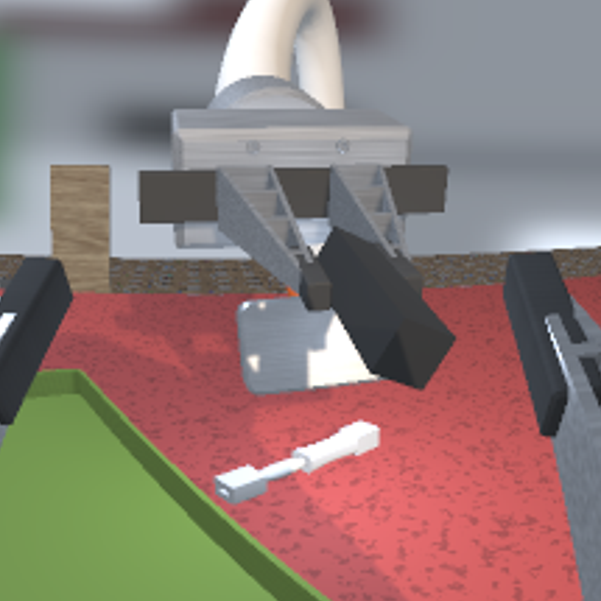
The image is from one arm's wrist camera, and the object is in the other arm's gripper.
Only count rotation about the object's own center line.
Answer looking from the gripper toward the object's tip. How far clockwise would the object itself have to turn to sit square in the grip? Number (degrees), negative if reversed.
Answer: 27
